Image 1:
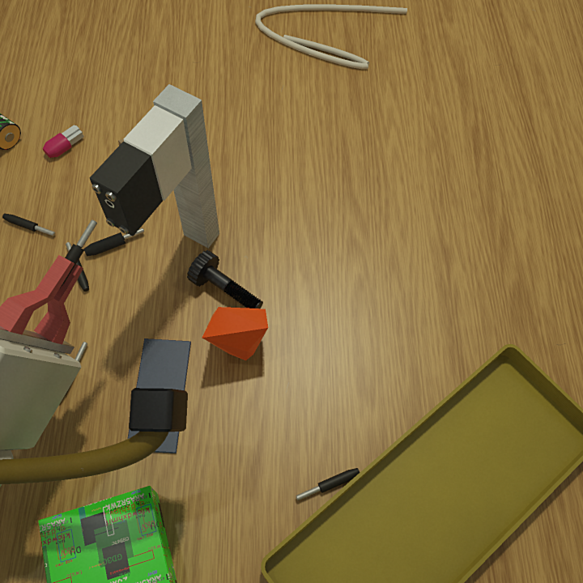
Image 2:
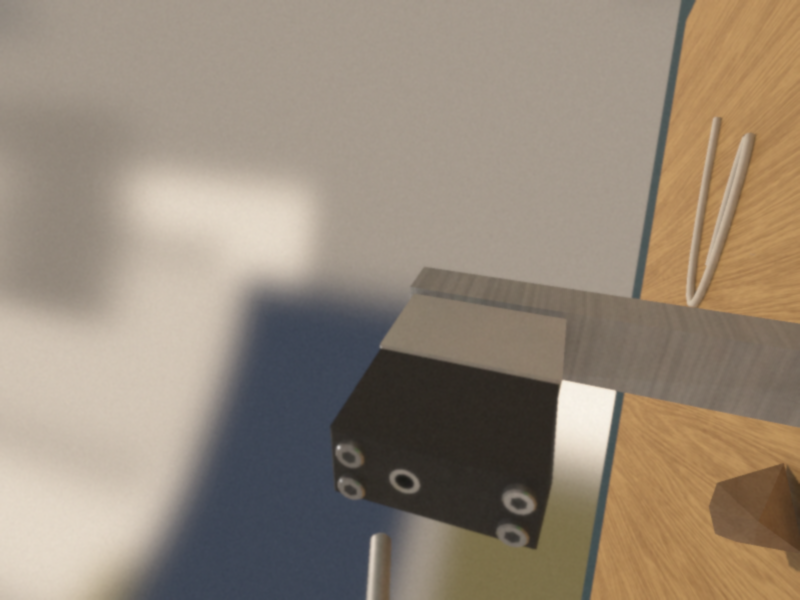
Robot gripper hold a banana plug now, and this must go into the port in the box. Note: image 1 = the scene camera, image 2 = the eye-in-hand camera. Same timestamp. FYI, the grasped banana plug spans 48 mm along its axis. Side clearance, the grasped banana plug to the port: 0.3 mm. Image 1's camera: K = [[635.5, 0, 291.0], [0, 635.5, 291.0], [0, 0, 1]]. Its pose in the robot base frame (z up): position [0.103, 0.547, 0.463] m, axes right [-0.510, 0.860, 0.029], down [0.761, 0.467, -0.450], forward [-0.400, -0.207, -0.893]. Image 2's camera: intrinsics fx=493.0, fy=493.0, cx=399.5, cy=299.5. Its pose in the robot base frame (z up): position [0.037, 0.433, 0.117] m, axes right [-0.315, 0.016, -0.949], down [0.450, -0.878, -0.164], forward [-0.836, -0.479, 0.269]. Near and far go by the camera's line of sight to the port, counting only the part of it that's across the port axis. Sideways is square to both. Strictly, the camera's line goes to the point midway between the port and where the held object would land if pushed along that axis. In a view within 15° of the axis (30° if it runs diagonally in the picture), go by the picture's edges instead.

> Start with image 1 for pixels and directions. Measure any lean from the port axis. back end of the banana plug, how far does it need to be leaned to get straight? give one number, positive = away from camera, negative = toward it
-14.9°
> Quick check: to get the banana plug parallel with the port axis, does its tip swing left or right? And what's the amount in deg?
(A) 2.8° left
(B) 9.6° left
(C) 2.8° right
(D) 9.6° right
D
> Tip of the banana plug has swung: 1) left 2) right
1
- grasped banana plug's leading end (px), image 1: (94, 221)
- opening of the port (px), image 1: (109, 203)
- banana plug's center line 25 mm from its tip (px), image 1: (72, 256)
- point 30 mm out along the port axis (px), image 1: (77, 239)
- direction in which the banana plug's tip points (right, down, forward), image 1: [0.49, -0.87, 0.11]
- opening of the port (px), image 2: (404, 481)
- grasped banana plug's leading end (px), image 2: (381, 537)
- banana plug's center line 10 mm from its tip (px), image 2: (378, 588)
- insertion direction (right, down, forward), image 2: [0.31, -0.45, 0.84]
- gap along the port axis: 15 mm
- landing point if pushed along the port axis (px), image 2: (404, 480)
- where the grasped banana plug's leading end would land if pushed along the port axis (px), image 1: (110, 203)
